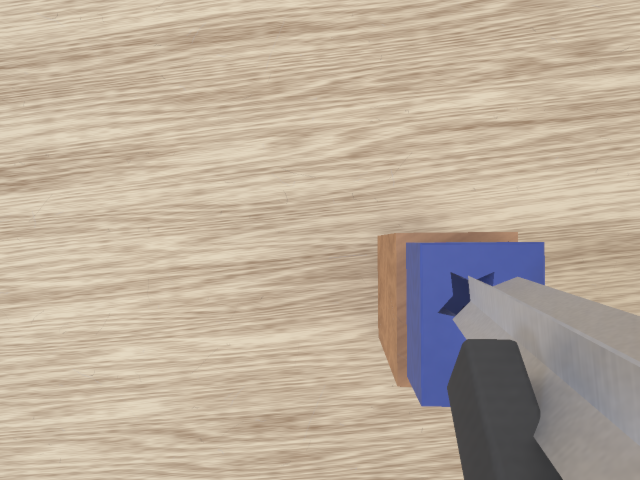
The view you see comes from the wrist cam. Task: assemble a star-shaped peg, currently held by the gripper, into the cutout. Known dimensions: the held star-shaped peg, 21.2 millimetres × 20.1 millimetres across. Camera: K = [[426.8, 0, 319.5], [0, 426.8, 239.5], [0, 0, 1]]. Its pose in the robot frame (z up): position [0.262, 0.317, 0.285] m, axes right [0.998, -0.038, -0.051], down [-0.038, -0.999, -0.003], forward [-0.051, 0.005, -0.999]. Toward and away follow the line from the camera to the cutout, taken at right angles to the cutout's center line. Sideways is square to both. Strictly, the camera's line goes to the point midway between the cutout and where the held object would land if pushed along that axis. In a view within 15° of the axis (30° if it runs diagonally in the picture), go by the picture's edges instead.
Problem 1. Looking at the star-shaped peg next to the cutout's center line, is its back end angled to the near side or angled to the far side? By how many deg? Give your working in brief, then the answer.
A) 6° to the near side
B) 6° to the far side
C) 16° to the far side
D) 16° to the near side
If it were straight, the star-shaped peg would be seen about 21° from end-on
It's seen about 15° from end-on
Its back end leans 21 - 15 = 6° to the near side, so its leading end points to the far side
=> A

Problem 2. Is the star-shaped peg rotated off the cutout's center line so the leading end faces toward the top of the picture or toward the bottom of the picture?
up

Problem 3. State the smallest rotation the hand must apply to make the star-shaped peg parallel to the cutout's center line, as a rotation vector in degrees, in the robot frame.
[0, 7, 0]

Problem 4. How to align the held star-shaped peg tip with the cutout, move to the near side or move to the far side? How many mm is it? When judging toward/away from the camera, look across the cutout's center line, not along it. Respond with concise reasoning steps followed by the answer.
Leading end at x=492, y=308, cutout at x=472, y=301
Gap along the axis ≈ 32.9 mm
Pushed straight in, it lands at x=459, y=293
Its miss has a component of 15.1 px to the near side
Scale that way ≈ 2.87 px/mm
Offset = 15.1 / 2.87 = 5.3 mm
=> far side, 5.3 mm

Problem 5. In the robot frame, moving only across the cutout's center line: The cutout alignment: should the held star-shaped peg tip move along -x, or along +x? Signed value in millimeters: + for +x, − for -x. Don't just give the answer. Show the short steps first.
Move toward the bottom of the picture ≈ 0.5 mm, along [-0.45, -0.89, 0.00]
Move to the far side ≈ 5.2 mm, along [0.89, -0.45, 0.00]
x: 0.5 × -0.45 + 5.2 × 0.89 = 4.4 mm
=> 4.4

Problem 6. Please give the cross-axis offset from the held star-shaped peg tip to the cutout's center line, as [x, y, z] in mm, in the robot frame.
[4.4, -2.8, 0.0]

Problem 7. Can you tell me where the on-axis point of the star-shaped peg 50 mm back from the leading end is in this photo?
x=560, y=359

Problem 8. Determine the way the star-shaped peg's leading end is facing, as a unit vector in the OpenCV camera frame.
[0.17, -0.01, 0.98]

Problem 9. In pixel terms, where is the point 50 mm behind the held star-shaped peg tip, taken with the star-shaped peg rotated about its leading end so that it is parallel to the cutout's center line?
x=602, y=357

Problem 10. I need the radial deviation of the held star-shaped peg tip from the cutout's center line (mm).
5.3 mm
